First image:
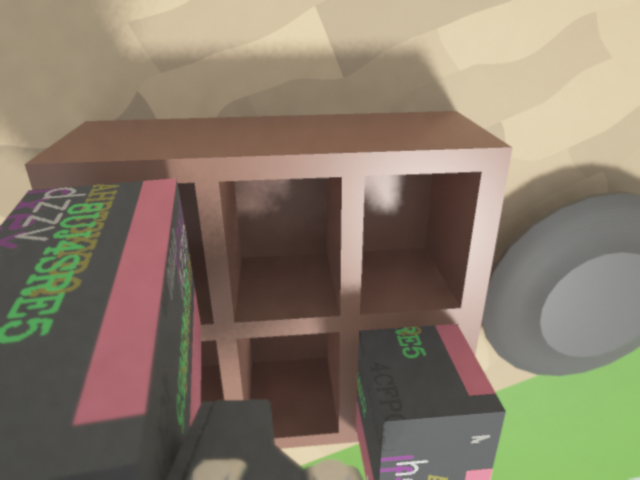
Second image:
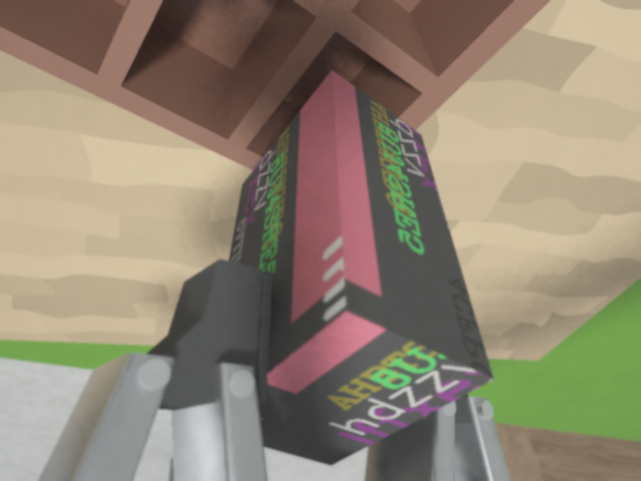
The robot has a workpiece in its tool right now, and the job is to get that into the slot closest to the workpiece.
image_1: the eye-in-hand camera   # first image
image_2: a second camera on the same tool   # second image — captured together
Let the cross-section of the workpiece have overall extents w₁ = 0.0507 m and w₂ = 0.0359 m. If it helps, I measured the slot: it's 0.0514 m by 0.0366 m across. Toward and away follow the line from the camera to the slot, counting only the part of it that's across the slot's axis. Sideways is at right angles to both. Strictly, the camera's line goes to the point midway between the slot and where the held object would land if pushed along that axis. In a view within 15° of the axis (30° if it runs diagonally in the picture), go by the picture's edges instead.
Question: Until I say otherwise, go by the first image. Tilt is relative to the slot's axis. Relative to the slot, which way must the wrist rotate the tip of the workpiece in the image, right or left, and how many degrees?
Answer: Right, 7 degrees
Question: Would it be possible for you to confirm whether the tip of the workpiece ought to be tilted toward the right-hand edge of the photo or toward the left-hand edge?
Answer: It ought to be tilted toward the right-hand edge.
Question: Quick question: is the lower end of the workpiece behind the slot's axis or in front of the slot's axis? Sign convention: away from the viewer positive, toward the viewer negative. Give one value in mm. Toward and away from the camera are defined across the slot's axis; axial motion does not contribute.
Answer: -4.1
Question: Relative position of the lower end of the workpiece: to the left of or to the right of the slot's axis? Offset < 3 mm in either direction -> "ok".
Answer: left
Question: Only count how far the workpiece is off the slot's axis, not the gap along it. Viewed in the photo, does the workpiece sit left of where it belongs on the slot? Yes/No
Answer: Yes
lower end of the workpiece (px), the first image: (124, 267)
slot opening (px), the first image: (145, 261)
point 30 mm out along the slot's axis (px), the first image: (118, 320)
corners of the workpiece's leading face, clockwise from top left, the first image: (28, 190), (176, 178), (201, 327), (79, 344)
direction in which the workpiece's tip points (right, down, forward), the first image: [-0.21, -0.48, 0.85]
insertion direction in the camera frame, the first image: [-0.10, -0.46, 0.88]
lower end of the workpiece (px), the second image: (328, 160)
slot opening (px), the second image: (331, 121)
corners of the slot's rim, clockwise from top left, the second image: (335, 30), (422, 93), (327, 189), (245, 148)
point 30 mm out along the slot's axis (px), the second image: (340, 182)
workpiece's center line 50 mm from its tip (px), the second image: (332, 273)
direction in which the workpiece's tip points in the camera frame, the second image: [-0.02, -0.69, 0.72]
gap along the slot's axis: 12.9 mm
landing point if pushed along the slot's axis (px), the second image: (324, 136)
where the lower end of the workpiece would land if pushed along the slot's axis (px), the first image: (136, 245)
